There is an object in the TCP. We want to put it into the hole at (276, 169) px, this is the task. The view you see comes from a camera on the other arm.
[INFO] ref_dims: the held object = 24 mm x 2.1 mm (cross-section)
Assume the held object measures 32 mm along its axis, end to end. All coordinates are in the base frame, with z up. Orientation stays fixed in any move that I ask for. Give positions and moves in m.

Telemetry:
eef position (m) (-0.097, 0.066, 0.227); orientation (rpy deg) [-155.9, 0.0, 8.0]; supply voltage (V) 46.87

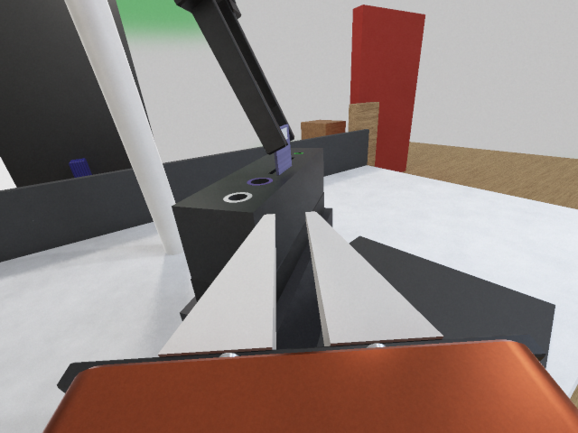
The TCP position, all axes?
(-0.097, 0.066, 0.227)
